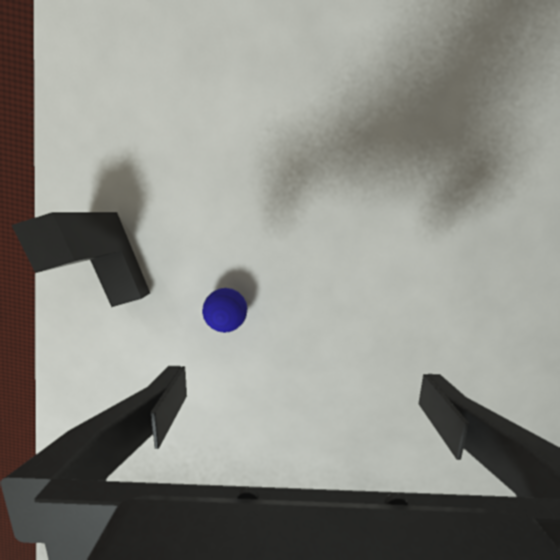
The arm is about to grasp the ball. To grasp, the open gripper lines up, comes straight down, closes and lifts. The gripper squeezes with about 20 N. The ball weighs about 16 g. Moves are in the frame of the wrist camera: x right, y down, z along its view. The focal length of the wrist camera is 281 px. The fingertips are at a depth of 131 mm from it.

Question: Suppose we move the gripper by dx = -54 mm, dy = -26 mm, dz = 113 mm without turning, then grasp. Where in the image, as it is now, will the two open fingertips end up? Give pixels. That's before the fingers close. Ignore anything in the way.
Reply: [168, 304] and [293, 308]

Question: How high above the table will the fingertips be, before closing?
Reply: 7 mm

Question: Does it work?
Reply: Yes

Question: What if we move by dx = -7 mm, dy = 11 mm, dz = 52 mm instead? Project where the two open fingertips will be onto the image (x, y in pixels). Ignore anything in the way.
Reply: [202, 369] and [369, 375]

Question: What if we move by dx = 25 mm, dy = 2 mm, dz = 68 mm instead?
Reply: [252, 349] and [406, 354]

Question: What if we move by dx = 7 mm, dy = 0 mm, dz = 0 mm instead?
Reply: [201, 381] and [434, 388]

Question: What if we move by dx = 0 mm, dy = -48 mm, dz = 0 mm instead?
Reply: [186, 279] and [420, 286]

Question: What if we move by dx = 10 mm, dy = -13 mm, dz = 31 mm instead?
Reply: [221, 339] and [410, 345]

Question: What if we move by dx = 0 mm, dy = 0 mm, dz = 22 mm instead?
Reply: [199, 366] and [400, 373]

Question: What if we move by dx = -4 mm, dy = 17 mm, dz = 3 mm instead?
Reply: [179, 415] and [408, 423]

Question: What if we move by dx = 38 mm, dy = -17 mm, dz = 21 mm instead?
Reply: [269, 336] and [471, 342]
